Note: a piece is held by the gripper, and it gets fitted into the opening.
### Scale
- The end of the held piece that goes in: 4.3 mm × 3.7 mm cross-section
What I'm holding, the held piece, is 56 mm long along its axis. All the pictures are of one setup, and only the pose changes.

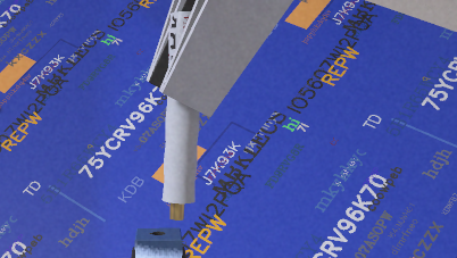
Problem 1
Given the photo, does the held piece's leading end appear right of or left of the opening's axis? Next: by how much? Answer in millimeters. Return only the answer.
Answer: Right, 6 mm

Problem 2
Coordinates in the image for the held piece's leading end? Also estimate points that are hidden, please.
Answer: [177, 219]

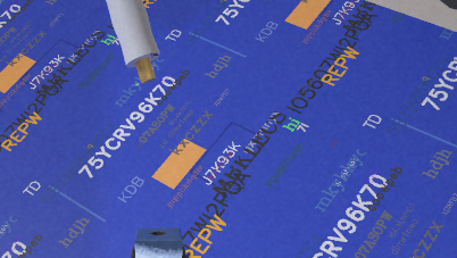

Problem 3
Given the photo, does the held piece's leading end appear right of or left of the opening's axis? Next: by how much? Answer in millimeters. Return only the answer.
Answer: Left, 2 mm

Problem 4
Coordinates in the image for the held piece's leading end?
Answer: [149, 80]
